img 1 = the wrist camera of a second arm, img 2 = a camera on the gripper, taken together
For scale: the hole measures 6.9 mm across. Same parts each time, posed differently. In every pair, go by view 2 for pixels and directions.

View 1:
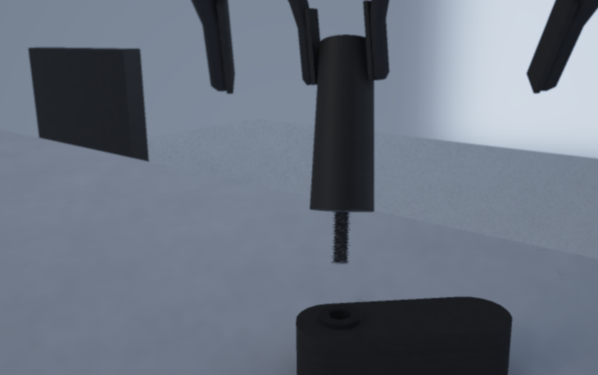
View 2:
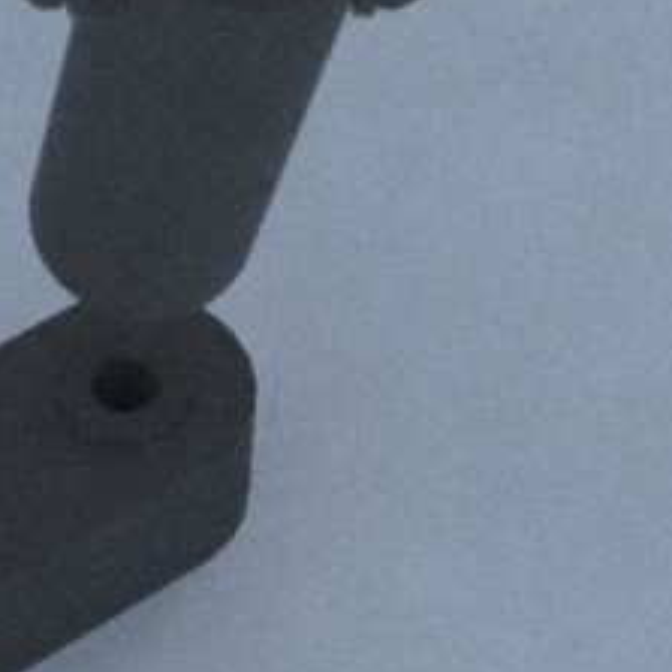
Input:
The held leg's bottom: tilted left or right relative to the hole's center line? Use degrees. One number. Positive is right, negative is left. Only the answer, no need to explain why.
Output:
-6.8
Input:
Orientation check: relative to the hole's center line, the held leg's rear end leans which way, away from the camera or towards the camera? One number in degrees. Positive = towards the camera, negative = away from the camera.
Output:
18.7
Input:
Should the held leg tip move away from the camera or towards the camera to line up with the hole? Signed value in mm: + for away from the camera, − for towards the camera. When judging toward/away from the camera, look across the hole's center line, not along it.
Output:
0
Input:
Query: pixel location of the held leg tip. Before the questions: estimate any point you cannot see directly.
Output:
(121, 278)
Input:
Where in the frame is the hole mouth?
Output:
(123, 382)
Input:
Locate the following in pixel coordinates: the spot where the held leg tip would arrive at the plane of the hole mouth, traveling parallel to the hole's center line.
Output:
(122, 382)
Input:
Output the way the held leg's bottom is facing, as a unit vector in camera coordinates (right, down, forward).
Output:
[-0.02, 0.34, 0.94]

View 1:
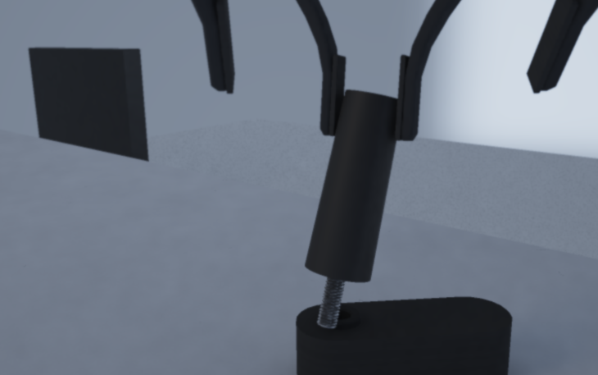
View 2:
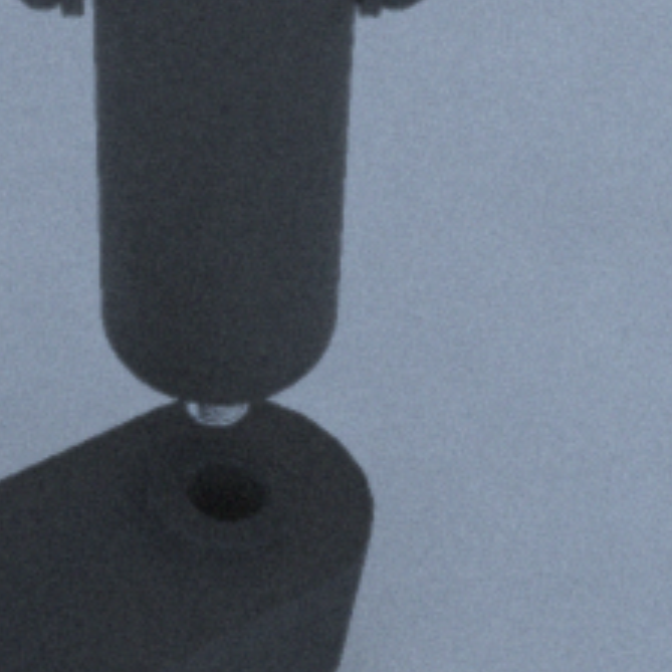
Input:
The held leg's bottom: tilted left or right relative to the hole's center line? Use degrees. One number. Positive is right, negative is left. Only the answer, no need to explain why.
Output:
3.6
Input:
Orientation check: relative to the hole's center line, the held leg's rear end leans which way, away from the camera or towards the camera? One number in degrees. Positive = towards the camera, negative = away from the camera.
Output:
15.2
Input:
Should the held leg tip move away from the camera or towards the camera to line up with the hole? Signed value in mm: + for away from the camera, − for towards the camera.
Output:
-10
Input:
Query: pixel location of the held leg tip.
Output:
(216, 400)
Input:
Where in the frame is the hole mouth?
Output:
(225, 488)
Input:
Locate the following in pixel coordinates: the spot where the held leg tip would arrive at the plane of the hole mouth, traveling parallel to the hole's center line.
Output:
(215, 406)
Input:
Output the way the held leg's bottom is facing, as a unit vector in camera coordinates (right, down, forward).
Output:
[0.12, 0.54, 0.84]

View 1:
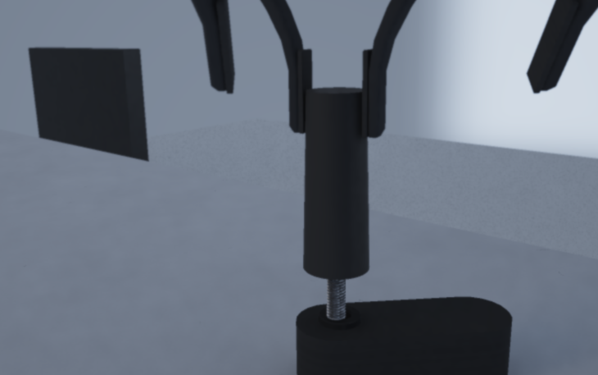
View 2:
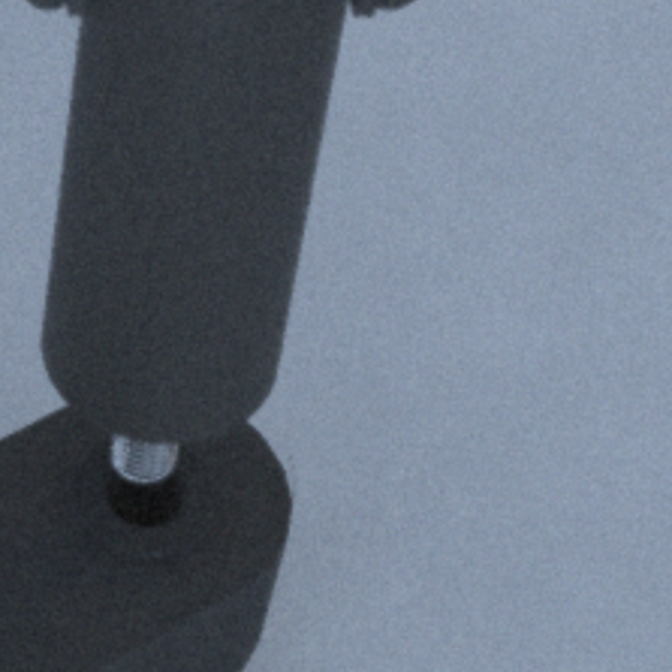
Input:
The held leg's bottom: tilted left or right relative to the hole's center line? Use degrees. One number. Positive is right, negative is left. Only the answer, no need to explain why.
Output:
0.0
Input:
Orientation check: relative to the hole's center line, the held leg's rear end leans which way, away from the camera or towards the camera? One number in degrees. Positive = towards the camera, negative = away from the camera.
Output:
0.0
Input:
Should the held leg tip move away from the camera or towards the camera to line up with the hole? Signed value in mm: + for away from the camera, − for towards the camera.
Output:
-3
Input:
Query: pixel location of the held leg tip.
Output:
(142, 457)
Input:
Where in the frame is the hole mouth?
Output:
(145, 491)
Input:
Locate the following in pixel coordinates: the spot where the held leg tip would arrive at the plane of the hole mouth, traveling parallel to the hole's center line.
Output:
(141, 461)
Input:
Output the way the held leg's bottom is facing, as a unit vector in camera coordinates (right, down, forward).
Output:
[0.00, 0.63, 0.78]

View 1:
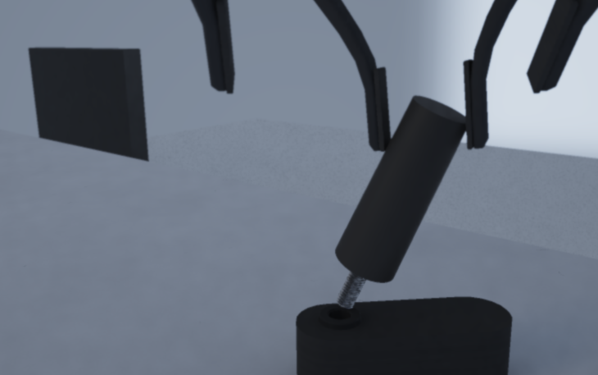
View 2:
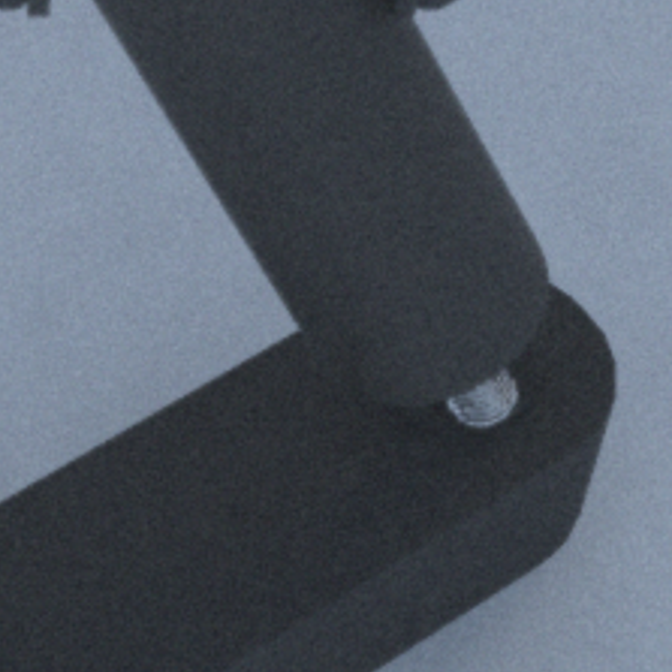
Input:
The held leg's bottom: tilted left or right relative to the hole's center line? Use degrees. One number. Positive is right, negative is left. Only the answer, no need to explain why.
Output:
22.2
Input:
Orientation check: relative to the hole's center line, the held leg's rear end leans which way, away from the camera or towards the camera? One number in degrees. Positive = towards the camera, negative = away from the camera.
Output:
9.1
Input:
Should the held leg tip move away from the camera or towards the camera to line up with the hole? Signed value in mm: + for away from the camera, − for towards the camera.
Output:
5
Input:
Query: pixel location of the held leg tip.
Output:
(484, 399)
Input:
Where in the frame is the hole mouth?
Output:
(467, 361)
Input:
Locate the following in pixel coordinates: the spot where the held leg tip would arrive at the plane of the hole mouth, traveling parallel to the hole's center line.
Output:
(482, 407)
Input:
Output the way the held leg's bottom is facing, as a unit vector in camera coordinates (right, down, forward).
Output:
[0.49, 0.53, 0.69]

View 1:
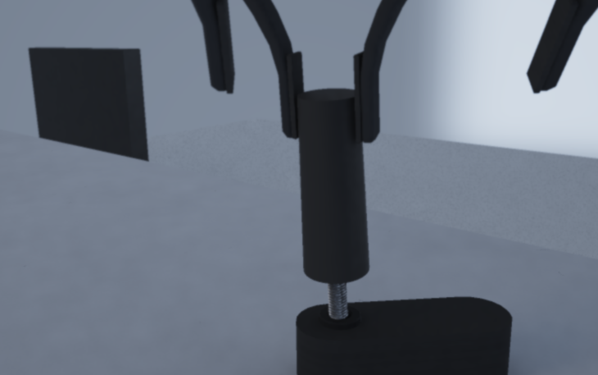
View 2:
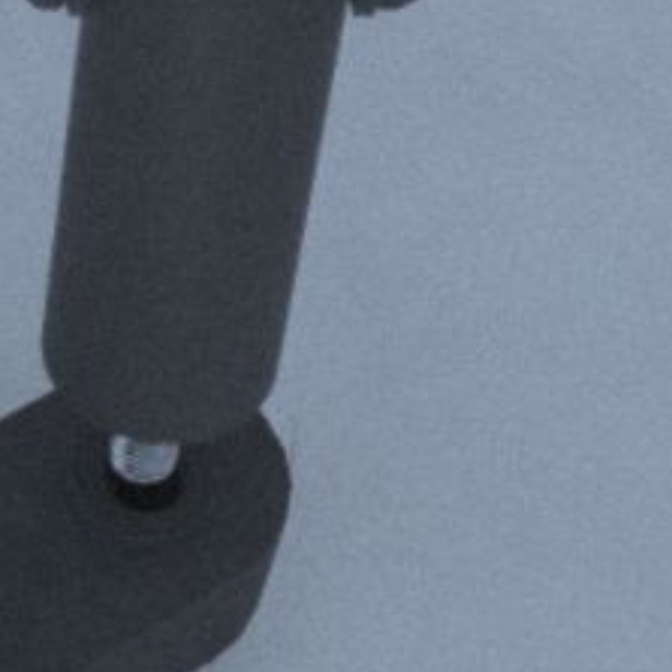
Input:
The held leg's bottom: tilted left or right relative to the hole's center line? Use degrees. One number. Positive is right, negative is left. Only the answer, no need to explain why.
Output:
1.0
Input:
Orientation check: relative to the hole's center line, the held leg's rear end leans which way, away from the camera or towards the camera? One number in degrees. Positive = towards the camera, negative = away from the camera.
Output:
-5.6
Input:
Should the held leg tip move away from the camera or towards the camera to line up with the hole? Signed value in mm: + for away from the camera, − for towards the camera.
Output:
-2
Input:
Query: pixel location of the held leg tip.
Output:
(142, 457)
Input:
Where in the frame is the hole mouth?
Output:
(145, 475)
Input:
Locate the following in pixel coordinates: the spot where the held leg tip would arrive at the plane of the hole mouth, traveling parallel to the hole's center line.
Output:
(142, 459)
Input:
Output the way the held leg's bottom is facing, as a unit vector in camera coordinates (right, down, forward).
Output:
[0.00, 0.63, 0.78]

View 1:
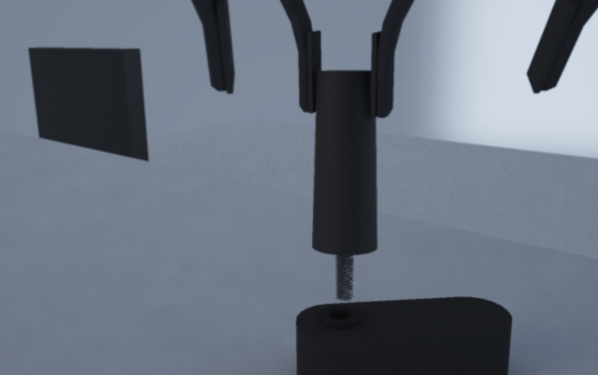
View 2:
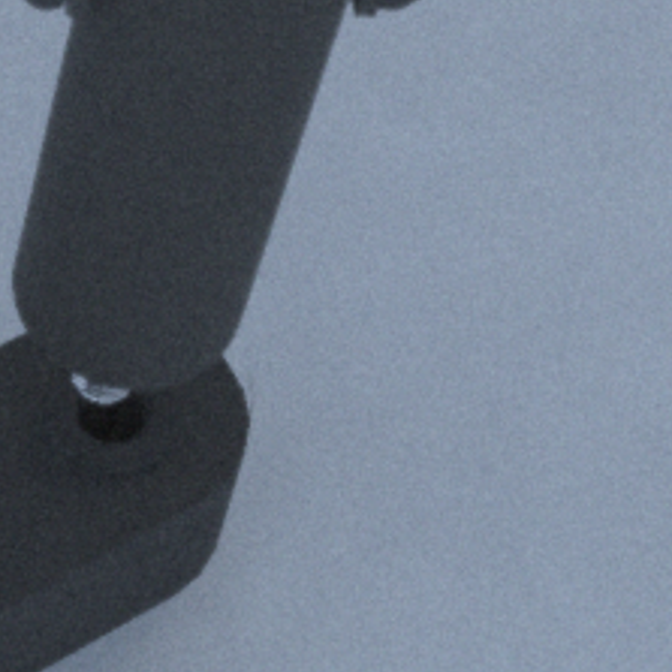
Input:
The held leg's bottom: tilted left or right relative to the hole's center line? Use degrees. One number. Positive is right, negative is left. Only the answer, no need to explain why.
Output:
-2.8
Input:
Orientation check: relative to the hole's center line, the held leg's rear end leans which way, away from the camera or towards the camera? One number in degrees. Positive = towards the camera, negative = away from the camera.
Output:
4.8
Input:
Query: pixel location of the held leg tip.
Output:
(102, 376)
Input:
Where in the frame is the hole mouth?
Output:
(112, 409)
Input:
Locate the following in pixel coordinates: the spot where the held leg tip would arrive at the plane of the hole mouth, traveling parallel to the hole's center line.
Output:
(96, 408)
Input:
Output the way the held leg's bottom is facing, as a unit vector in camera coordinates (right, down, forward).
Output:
[-0.05, 0.50, 0.86]
